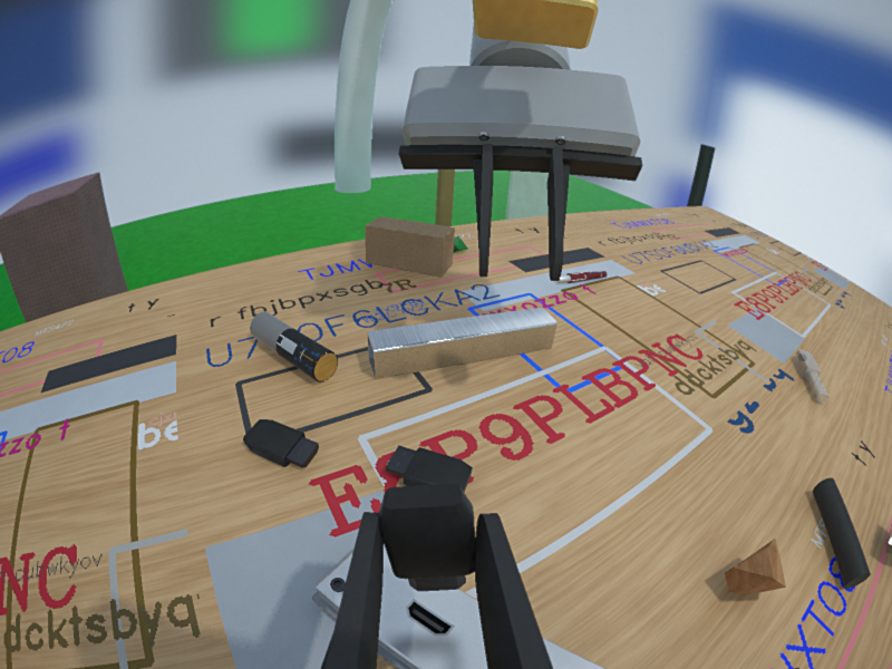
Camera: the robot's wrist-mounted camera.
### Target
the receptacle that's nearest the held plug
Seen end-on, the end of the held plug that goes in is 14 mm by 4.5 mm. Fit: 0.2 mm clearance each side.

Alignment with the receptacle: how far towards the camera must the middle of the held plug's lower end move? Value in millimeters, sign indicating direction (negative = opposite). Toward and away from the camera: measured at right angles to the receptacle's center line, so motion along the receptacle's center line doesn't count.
0.5
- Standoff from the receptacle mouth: 30.9 mm
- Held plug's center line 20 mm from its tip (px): (429, 539)
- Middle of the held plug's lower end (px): (437, 583)
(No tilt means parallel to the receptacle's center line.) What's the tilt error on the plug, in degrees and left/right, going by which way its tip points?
8° right
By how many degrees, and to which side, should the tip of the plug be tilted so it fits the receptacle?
8° to the left
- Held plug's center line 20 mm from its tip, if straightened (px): (441, 549)
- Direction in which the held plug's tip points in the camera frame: [0.07, 0.89, 0.44]
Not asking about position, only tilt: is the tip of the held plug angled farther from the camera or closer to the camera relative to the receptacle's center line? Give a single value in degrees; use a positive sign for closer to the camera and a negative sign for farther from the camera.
7
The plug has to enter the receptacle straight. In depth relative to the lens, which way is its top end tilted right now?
Away from the lens
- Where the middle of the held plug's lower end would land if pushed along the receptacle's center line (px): (433, 618)
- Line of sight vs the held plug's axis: 30°
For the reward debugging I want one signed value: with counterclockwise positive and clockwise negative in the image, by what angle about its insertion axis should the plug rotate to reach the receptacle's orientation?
-38°
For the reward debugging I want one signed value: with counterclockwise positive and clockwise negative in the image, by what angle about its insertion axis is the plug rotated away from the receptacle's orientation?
38°
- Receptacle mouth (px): (427, 619)
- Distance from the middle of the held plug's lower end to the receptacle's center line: 1.9 mm
